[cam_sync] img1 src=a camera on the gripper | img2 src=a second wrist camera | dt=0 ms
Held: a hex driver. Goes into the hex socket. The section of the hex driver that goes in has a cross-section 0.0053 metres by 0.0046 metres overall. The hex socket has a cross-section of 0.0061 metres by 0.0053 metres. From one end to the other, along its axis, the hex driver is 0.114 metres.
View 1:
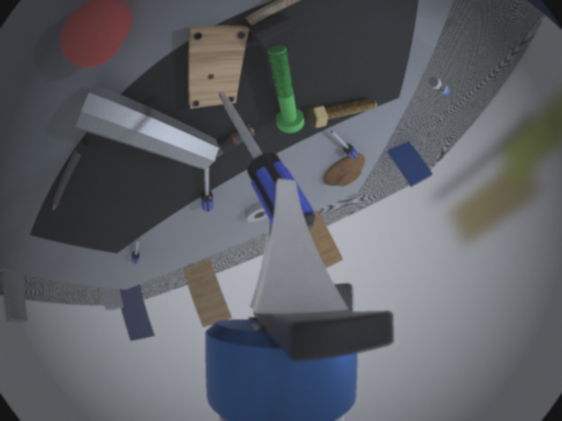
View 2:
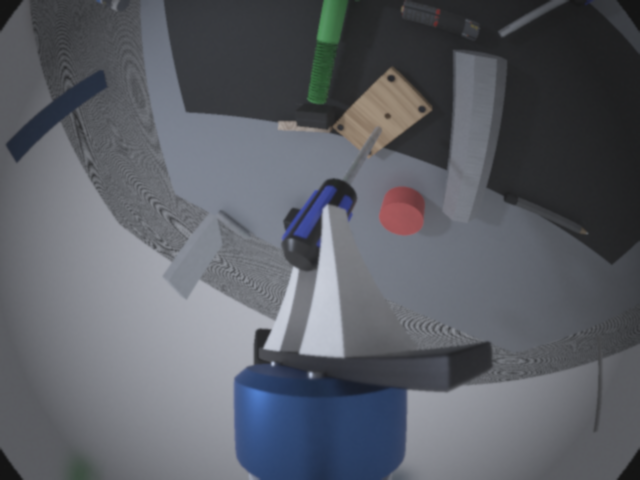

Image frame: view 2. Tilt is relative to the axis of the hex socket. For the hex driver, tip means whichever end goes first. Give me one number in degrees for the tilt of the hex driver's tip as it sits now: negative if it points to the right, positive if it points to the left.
-3.8°
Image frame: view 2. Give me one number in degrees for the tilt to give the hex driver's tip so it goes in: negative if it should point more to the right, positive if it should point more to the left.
+3.8°
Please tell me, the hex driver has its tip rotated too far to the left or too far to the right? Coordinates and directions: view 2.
Too far to the right.
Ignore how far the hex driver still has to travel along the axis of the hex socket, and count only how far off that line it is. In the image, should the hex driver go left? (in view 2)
No
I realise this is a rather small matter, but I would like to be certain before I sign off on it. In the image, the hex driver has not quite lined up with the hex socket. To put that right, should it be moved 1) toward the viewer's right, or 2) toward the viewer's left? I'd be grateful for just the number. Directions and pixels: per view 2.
1
